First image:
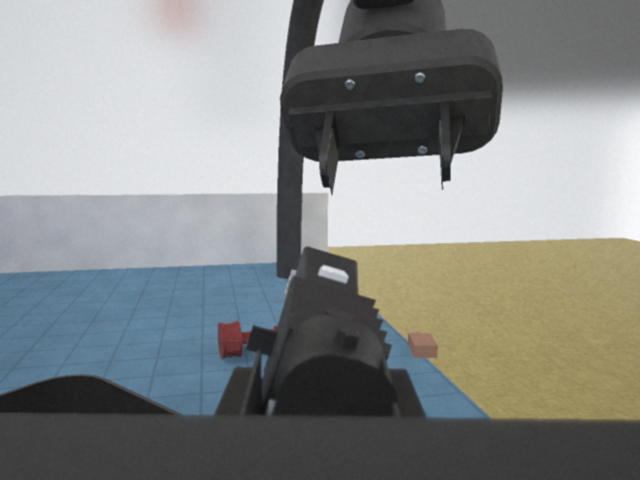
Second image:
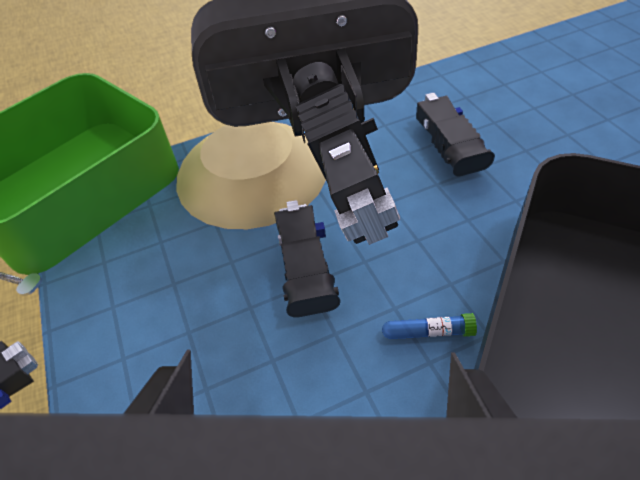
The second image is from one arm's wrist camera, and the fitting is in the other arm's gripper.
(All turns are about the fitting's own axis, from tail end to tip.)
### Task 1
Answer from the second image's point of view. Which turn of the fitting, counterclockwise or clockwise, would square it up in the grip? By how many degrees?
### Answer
Clockwise, 17°
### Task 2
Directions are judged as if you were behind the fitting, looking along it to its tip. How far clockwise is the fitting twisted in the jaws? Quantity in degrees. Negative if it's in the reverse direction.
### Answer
17
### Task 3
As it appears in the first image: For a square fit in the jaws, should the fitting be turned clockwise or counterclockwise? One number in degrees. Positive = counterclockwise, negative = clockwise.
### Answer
17
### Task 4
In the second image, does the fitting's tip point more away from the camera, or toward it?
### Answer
Toward
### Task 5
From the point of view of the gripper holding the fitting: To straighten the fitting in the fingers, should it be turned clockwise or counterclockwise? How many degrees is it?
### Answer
Counterclockwise, 17°
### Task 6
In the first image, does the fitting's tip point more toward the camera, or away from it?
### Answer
Away
